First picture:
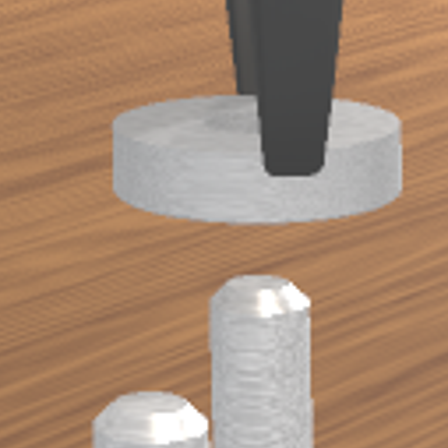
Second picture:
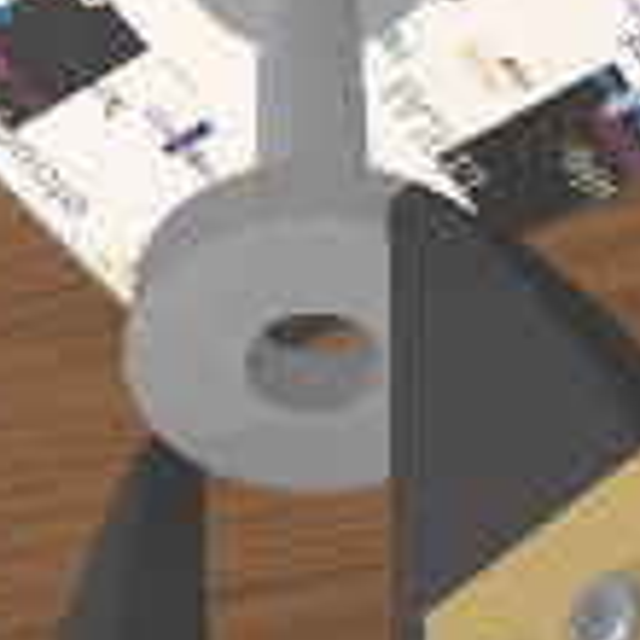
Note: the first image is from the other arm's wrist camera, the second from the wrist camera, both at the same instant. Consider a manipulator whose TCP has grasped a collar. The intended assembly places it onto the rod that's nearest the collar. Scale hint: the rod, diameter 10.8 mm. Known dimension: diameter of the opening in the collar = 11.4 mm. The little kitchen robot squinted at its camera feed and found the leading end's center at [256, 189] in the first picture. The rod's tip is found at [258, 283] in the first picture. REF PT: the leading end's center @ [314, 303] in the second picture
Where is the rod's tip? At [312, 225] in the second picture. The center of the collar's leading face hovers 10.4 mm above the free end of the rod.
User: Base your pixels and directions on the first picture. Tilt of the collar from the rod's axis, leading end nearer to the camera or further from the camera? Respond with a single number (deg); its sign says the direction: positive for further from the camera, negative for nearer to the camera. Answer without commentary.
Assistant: 0
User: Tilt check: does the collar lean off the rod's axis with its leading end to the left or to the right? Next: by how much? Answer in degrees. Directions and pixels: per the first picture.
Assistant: 0 degrees
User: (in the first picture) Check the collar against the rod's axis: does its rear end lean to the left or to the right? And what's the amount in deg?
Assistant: 0 degrees
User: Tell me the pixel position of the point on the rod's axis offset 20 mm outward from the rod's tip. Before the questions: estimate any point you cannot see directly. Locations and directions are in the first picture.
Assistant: [254, 102]
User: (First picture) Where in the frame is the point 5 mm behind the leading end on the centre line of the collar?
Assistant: [255, 144]
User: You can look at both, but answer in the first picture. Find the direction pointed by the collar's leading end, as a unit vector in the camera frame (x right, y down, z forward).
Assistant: [0.04, 1.00, 0.09]
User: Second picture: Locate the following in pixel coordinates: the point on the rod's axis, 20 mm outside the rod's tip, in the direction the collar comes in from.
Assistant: [315, 383]
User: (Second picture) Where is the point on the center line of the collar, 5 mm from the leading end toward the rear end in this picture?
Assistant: [314, 344]
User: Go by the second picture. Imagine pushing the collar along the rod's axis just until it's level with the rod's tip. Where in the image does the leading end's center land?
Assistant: [312, 225]
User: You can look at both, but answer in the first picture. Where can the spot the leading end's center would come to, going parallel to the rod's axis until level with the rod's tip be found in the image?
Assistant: [258, 283]
